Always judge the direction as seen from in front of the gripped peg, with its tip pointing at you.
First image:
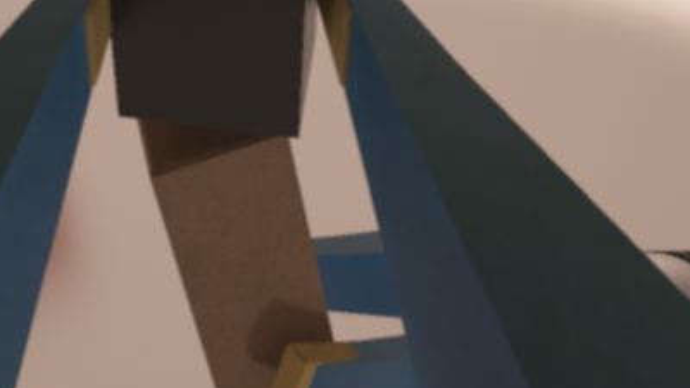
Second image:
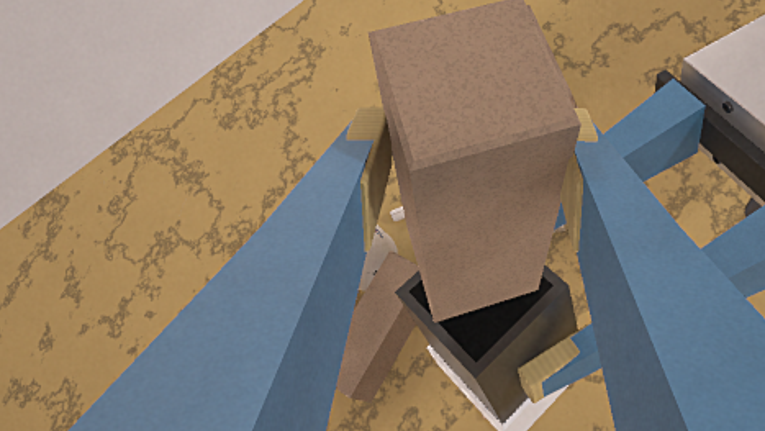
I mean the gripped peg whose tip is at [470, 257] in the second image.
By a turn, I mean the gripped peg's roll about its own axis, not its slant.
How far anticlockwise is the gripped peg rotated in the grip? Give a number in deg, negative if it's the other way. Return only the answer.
-17.6
